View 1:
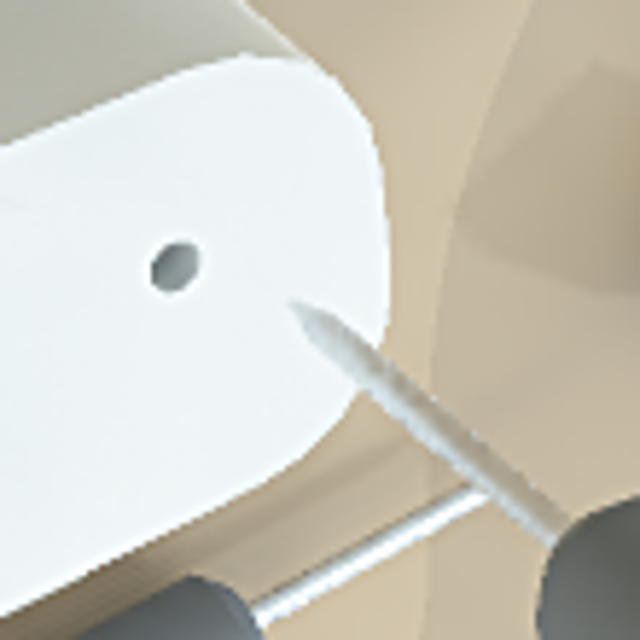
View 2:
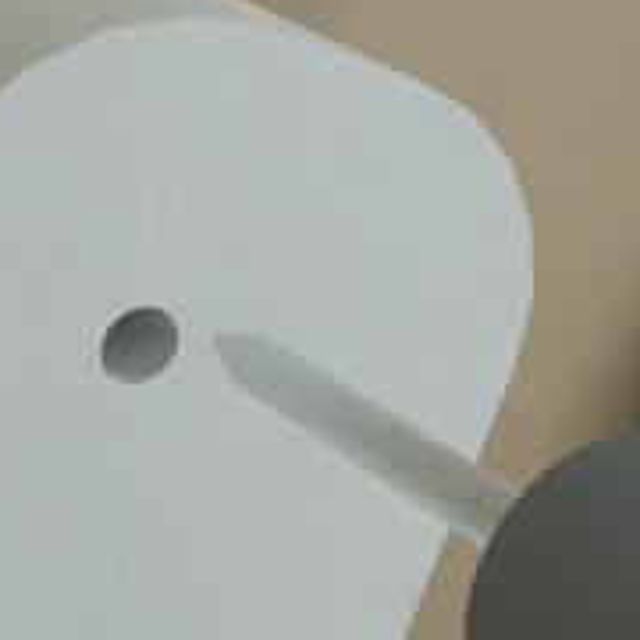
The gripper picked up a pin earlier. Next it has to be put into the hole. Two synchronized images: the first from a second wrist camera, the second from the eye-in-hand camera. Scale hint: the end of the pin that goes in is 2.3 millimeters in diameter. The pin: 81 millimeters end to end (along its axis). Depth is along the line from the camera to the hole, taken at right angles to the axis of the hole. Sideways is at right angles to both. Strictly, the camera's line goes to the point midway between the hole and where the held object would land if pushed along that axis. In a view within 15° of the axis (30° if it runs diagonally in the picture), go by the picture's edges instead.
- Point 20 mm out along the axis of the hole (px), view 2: (364, 502)
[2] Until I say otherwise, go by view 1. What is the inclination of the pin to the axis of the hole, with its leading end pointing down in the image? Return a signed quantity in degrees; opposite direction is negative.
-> 2
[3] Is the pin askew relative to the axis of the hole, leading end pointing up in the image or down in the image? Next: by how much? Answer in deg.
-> Down, 2°
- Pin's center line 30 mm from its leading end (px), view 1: (615, 582)
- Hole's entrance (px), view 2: (139, 345)
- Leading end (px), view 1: (289, 300)
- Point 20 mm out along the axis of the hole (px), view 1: (372, 453)
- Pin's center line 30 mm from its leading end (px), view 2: (611, 590)
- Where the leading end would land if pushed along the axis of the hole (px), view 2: (129, 279)
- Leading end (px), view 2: (216, 337)
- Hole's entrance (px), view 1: (176, 266)
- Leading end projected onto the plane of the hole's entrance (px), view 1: (209, 226)
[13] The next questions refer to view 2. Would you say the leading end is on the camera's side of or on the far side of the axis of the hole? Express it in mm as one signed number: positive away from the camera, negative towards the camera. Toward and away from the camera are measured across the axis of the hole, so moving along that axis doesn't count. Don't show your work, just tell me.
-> -2.5
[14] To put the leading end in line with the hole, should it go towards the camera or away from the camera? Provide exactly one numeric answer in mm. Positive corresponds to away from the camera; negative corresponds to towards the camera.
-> 2.5
